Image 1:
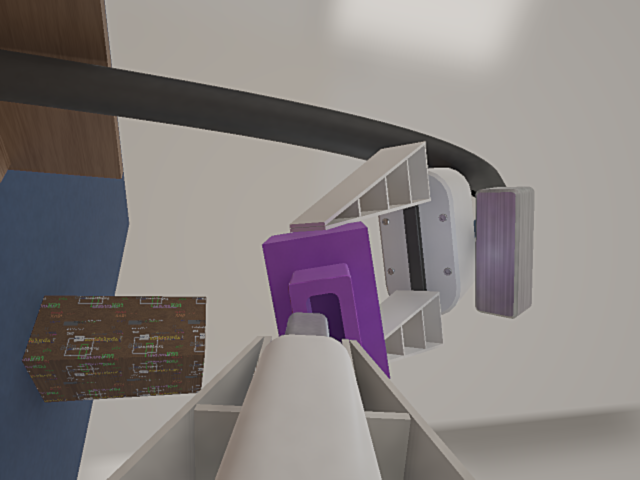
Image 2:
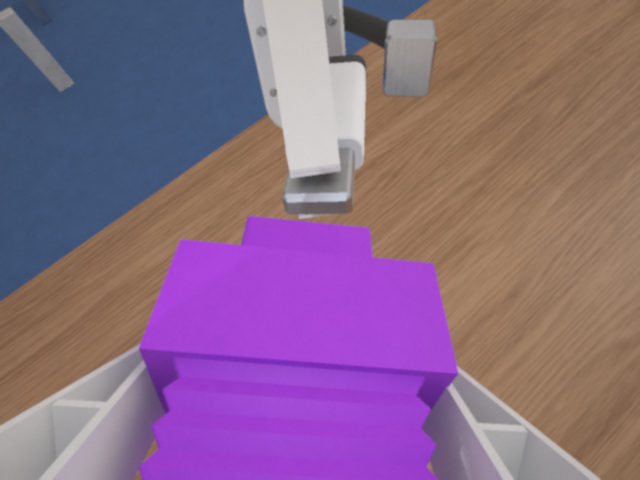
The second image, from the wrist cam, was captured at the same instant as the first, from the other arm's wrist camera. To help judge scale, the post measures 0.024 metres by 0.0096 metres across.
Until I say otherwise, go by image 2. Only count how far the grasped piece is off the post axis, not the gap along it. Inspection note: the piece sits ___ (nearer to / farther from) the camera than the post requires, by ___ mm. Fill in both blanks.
Nearer to, 6.2 mm

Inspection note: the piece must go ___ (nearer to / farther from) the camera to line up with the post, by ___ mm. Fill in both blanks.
Farther from, 6.2 mm

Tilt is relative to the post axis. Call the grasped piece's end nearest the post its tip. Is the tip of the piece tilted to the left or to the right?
The tip is tilted to the left.

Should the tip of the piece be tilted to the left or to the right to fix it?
The tip should be tilted to the right.

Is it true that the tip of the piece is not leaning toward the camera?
Yes

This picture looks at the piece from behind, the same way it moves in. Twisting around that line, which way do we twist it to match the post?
Counterclockwise.

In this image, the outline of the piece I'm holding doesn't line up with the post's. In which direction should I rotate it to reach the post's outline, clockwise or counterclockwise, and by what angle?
Counterclockwise, 12°.

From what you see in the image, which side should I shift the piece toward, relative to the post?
The right

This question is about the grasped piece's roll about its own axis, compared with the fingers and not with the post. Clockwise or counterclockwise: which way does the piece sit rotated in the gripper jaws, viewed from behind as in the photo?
Clockwise

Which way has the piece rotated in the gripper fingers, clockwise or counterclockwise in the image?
Clockwise

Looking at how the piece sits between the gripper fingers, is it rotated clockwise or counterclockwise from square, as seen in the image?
Clockwise
